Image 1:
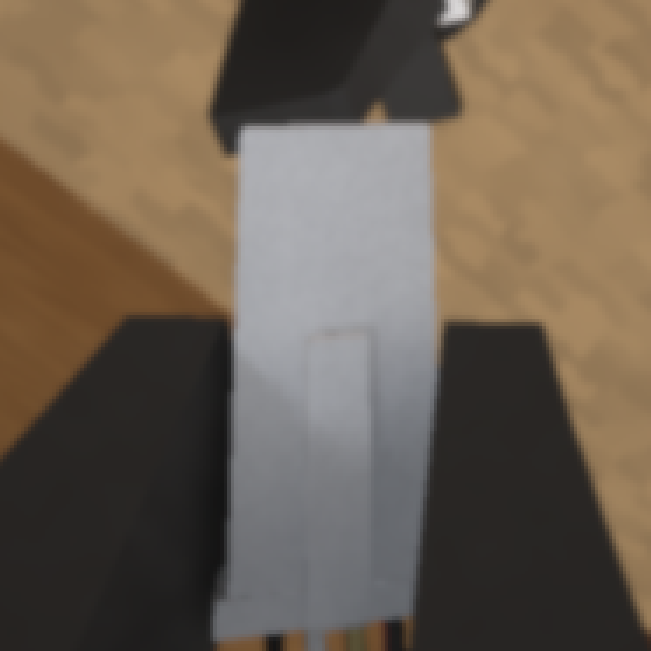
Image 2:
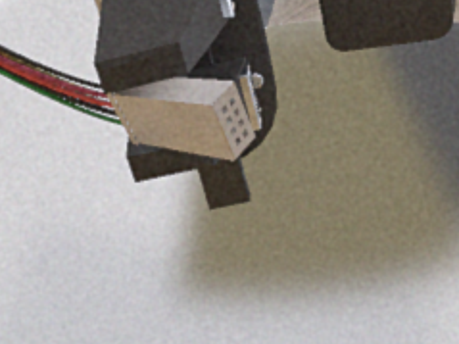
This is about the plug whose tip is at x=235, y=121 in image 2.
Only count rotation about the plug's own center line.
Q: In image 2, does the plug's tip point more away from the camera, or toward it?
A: toward
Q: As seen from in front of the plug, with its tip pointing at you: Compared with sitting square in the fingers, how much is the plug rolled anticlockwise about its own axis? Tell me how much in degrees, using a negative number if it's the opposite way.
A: 13
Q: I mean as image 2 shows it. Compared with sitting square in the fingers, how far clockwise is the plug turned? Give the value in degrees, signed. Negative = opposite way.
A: -13
